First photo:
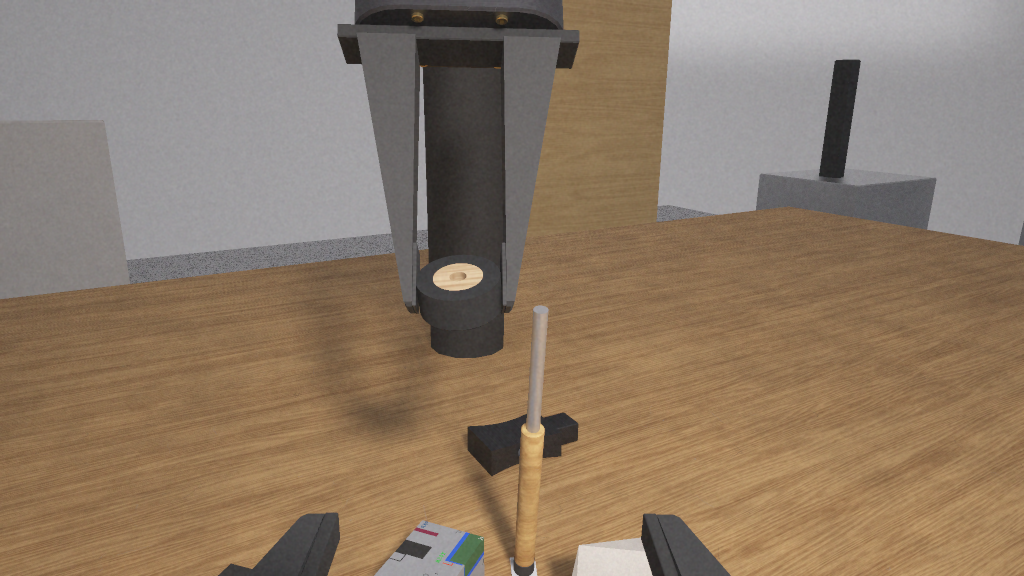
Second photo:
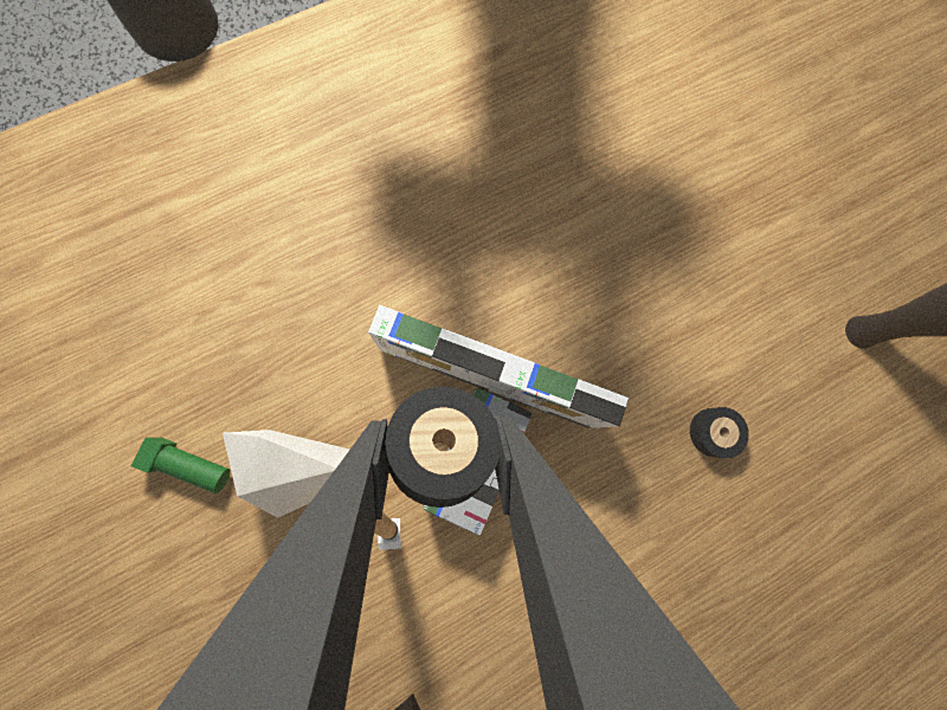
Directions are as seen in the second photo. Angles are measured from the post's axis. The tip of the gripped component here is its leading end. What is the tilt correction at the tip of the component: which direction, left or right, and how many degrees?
Right, 5°
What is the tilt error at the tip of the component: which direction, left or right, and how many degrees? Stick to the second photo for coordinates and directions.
Left, 5°
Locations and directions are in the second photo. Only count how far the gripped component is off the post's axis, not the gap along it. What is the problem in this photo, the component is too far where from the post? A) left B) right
B
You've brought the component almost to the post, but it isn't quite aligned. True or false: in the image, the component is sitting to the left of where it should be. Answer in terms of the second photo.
False
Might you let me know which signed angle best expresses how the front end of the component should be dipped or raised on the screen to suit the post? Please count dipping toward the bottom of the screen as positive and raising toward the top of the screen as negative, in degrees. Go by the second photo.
-3°
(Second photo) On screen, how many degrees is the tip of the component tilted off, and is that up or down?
3°, down
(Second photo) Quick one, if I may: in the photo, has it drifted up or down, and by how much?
Up, 10.6 mm
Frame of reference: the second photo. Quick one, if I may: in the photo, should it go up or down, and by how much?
Down, 10.6 mm
